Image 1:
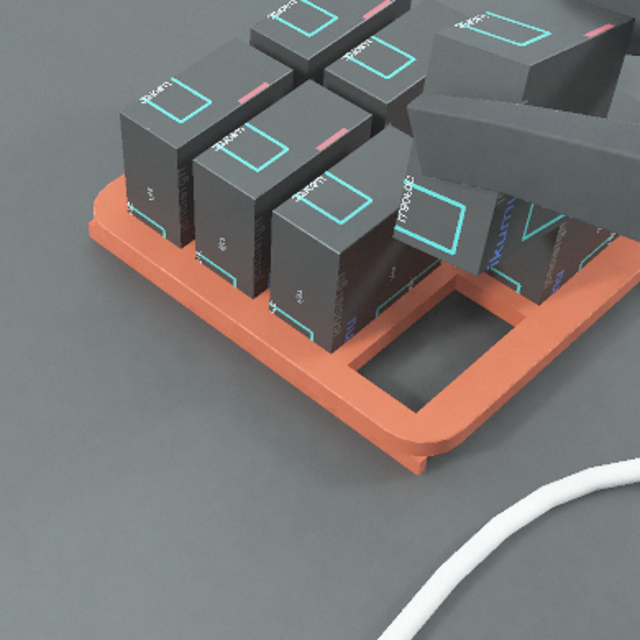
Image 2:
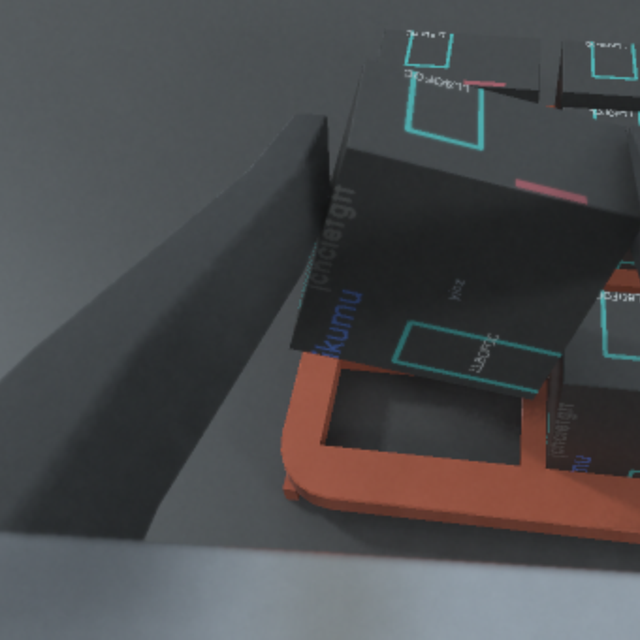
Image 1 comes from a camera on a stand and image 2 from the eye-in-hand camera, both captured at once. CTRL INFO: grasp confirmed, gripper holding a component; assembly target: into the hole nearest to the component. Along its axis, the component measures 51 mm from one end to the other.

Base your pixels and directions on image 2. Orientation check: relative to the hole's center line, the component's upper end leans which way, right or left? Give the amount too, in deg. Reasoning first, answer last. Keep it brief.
Leading end at (417,325)
50 mm back along its center line: (497,141)
If it were straight, that would be at (409,149)
The difference has a component of 89.0 px right
At about 6.22 px/mm, that's 89.0 / 6.22 = 14.3 mm
Its upper end leans asin(14.3 / 50) = 17° that way, so its leading end points left
Answer: Right, 17°
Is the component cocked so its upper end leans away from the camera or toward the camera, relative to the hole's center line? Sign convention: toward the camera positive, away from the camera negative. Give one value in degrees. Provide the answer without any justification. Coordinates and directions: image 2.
-4
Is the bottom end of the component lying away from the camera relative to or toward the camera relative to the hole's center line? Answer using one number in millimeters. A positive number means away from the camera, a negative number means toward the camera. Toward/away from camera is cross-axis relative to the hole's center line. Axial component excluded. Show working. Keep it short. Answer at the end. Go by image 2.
Image 2: leading end at (417,325), hole at (425,408)
Image 1: leading end at (487,226), hole at (437,340)
Let g be the gap along the axis, d the offset away from image 2's camera, and s the offset to the right in image 2
s ≈ -1.1 mm
In image 2 it looks 15.7 mm out along the axis: 0.46 g + 0.89 d = 15.7
In image 1 it looks 29.8 mm out along the axis: 0.67 g + 0.28 d + 0.69 s = 29.8
Solving: g = 48.8 mm, d = -7.6 mm
Answer: -7.6
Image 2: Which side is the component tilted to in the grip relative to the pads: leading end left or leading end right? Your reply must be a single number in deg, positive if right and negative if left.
-16
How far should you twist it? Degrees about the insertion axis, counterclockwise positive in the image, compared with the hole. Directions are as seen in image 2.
-3
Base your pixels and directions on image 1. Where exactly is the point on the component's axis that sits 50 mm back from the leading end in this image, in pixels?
(537,30)
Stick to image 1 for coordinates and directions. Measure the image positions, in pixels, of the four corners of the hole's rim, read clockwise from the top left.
(346,365), (457,273), (526,316), (415,413)
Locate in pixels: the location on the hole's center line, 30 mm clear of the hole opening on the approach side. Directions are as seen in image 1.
(451,265)
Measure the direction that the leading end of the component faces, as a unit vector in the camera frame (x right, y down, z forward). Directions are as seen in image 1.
[-0.06, 0.81, 0.58]
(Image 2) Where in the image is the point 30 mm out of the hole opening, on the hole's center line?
(422,342)
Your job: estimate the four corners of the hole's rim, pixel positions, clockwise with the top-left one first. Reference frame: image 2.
(338,355), (524,373), (521,466), (319,445)
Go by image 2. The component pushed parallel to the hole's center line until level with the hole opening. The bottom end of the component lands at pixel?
(422,438)
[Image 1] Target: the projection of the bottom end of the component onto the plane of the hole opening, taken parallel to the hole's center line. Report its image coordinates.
(461,355)
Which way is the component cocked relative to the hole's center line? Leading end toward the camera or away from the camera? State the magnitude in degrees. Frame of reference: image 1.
Toward, 17°
